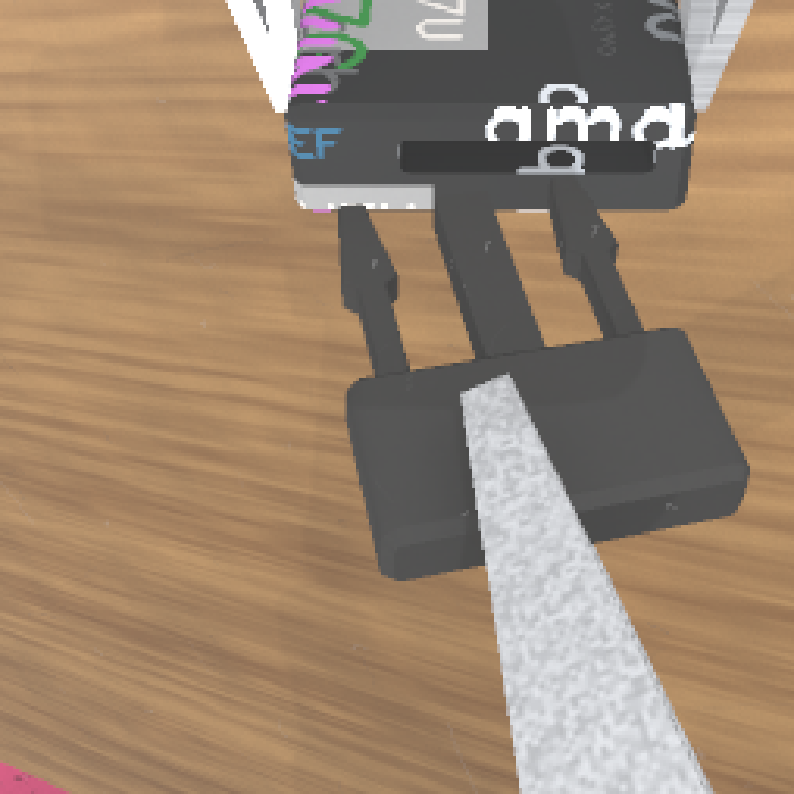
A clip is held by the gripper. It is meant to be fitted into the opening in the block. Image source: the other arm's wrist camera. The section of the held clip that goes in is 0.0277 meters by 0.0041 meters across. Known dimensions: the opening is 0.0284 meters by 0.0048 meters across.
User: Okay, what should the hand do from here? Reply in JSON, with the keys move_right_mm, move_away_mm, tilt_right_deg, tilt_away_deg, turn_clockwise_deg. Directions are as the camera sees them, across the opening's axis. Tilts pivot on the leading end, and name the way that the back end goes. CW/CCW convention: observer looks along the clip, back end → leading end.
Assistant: {"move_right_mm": 7.4, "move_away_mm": 3.7, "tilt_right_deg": -15, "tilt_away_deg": 1, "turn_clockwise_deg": -3}
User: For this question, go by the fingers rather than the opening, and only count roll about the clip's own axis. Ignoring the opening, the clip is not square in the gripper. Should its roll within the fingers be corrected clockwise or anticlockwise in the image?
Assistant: Anticlockwise
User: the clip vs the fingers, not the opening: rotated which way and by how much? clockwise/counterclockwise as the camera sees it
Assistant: clockwise, 21°
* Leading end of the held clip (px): (458, 204)
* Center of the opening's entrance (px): (527, 156)
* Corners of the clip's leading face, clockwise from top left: (337, 206), (575, 174), (572, 203), (338, 236)
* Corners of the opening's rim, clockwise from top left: (398, 140), (658, 140), (654, 172), (400, 172)
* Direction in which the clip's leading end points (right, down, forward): [-0.25, -0.64, 0.72]
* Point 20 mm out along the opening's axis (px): (531, 291)
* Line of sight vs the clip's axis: 45 degrees
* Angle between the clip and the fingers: 0 degrees
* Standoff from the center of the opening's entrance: 11.3 mm
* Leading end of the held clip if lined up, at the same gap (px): (529, 229)
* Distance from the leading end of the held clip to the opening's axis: 8.3 mm
